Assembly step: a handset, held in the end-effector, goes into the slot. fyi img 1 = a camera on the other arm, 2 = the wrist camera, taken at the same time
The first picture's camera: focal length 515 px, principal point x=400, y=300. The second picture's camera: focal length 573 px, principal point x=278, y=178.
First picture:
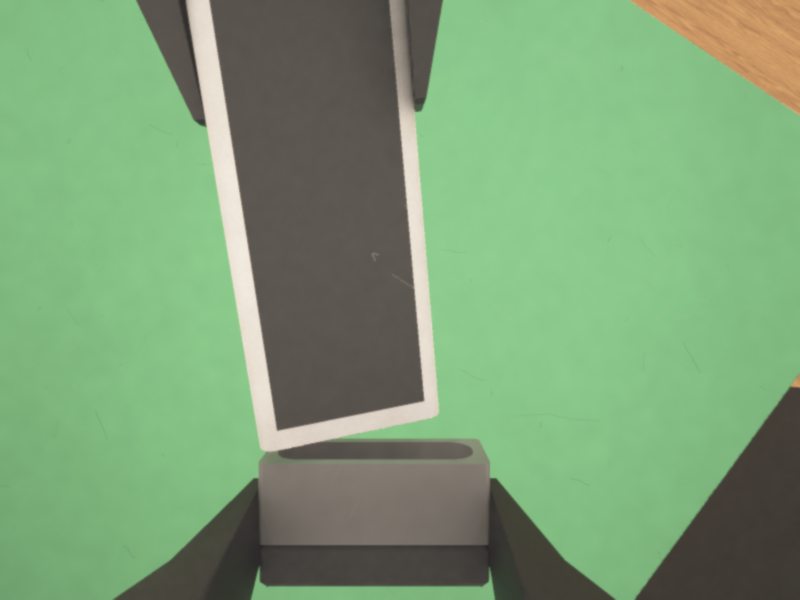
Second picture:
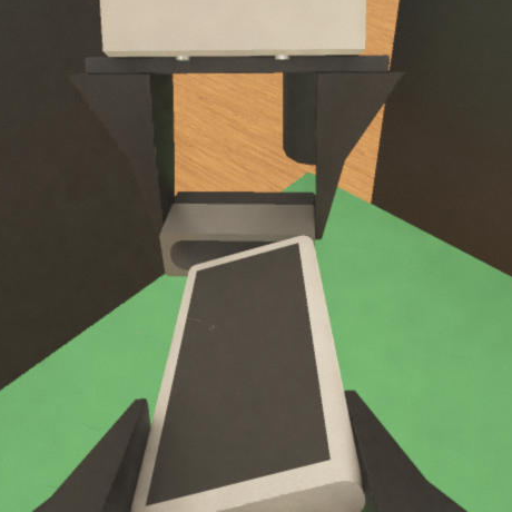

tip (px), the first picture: x=352, y=426
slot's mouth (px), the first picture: x=375, y=450
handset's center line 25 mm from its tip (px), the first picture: x=340, y=333
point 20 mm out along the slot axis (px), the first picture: x=375, y=374
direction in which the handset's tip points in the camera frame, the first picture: [0.09, 0.97, 0.22]
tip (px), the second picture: x=251, y=261
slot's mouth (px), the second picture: x=238, y=256
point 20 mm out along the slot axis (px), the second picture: x=231, y=292
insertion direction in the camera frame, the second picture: [0.06, -0.49, 0.87]
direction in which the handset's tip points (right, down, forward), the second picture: [-0.03, -0.33, 0.94]
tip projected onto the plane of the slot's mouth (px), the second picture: x=253, y=249
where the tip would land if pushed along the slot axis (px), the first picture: x=352, y=454

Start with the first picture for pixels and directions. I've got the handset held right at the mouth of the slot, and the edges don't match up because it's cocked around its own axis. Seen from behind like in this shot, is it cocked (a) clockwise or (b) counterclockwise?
b

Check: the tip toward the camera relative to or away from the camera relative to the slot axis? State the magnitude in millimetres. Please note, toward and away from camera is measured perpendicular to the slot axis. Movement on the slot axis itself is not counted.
2.9 mm toward

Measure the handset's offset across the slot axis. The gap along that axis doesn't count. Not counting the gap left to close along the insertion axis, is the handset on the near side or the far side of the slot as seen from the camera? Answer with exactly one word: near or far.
near

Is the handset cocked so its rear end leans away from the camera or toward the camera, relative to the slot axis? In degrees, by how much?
10° toward

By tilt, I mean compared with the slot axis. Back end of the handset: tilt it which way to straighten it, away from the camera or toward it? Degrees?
Away from the camera, 10°

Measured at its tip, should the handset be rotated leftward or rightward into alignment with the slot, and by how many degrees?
Leftward, 6°

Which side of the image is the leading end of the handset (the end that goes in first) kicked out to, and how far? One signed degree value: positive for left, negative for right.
-6°

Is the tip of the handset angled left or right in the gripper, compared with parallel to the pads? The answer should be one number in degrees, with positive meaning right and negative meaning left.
0

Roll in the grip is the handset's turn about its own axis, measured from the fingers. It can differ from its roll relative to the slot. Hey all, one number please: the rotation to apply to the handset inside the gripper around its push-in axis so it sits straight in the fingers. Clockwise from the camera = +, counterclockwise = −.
15°

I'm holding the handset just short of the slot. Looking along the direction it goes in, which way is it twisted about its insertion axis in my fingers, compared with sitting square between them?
Counterclockwise
